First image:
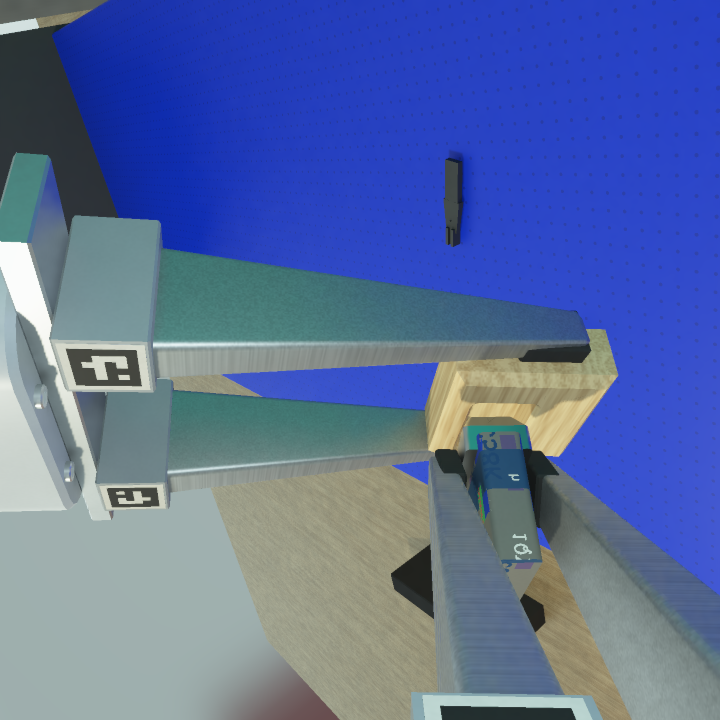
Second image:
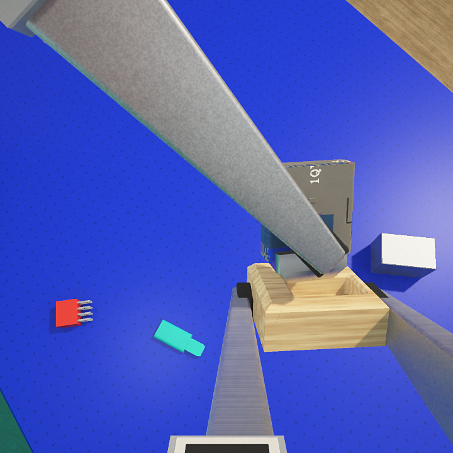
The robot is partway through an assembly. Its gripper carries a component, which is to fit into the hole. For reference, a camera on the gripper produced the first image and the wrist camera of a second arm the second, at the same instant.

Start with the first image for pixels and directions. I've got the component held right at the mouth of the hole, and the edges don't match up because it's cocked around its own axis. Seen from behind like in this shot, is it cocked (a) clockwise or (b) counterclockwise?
b
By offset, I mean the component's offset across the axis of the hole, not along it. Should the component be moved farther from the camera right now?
Yes
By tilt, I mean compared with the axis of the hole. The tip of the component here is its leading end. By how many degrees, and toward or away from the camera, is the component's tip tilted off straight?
3 degrees, away from the camera.
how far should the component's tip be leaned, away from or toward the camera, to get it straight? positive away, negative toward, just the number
-3°
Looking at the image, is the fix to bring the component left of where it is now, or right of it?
The fix is to bring it right.
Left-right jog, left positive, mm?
-2.3 mm
